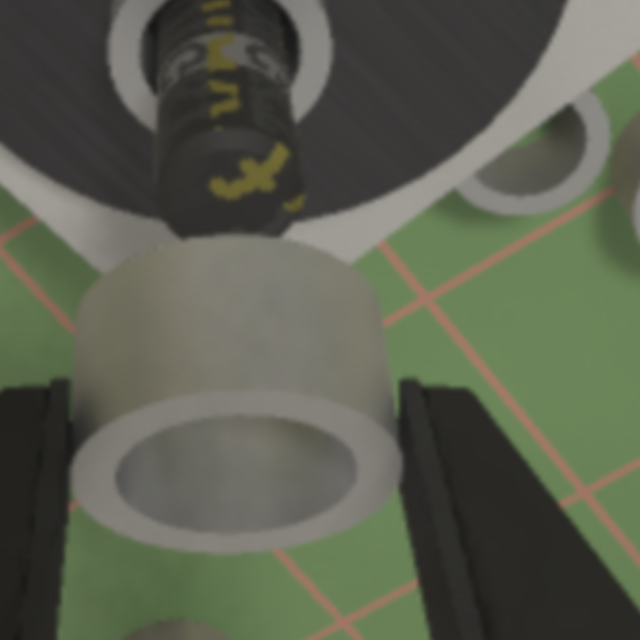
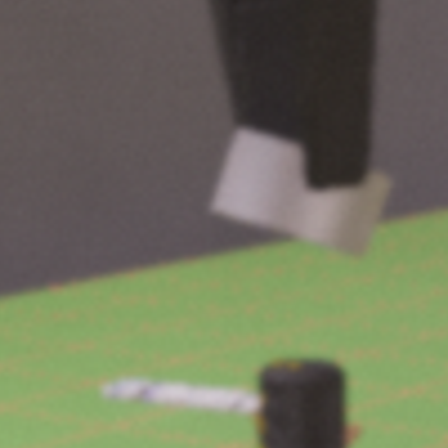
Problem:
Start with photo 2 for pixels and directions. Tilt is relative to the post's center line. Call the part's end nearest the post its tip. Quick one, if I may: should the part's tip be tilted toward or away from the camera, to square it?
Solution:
Away
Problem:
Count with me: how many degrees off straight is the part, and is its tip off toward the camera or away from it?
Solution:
8 degrees, toward the camera.
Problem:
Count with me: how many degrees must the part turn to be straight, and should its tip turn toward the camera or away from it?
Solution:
8 degrees, away from the camera.
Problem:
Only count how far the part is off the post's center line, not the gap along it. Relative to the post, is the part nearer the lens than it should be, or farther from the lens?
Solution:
Nearer
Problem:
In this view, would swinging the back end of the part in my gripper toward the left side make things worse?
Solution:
No
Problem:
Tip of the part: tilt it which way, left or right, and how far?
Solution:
18° to the right
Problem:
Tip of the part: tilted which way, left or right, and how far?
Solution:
18° to the left
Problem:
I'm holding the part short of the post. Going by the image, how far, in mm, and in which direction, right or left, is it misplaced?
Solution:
2.0 mm, left
